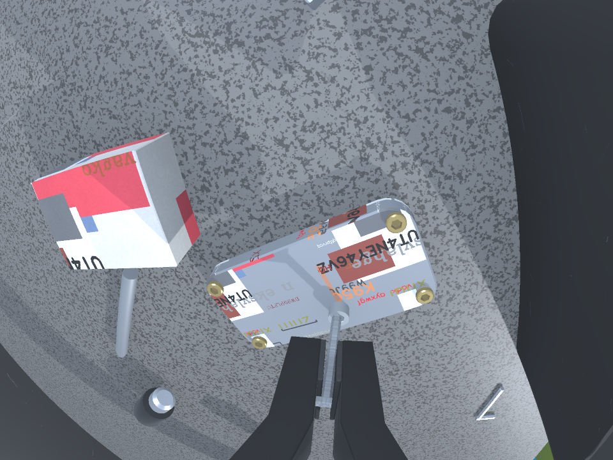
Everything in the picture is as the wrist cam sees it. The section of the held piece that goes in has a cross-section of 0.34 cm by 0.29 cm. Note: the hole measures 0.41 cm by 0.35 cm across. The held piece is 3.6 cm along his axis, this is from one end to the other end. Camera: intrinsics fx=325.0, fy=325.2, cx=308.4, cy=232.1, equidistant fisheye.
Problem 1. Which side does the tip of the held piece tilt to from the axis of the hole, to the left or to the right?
right

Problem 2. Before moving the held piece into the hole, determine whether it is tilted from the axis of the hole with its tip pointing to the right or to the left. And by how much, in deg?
right, 2 degrees

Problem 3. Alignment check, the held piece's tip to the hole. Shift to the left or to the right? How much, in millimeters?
right, 1 mm

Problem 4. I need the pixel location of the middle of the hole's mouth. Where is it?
(338, 318)

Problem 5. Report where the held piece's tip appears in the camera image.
(336, 317)

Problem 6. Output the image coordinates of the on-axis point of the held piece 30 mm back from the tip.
(327, 390)

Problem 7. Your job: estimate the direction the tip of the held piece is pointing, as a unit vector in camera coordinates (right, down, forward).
[0.15, -0.51, 0.84]

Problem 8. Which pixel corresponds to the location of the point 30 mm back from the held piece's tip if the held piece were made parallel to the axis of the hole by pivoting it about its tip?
(330, 389)

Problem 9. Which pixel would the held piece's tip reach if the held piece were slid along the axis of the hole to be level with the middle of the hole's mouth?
(336, 316)

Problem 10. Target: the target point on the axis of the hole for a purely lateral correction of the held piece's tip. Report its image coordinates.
(338, 319)
